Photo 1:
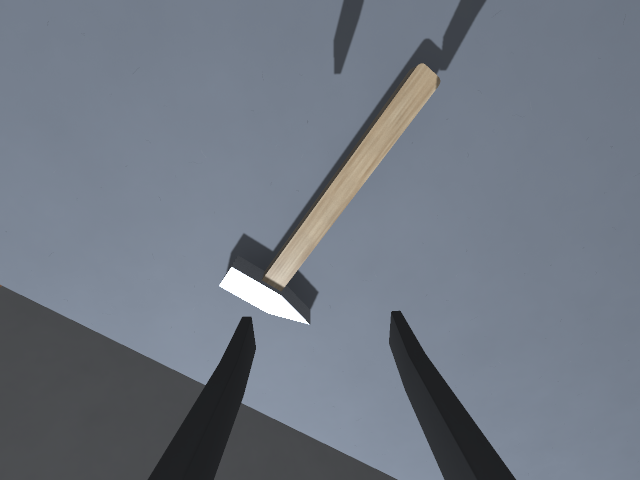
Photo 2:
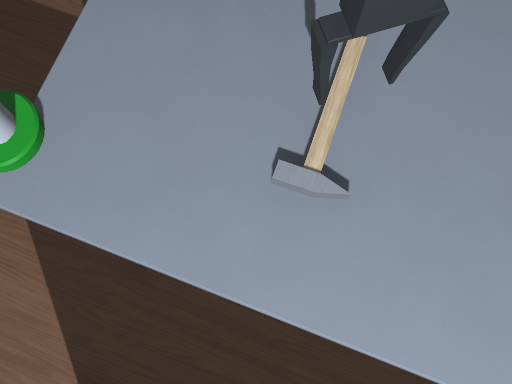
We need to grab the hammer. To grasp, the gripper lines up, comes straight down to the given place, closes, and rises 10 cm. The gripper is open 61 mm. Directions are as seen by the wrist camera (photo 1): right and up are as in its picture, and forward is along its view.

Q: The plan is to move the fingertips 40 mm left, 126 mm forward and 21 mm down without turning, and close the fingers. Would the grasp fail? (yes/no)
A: no
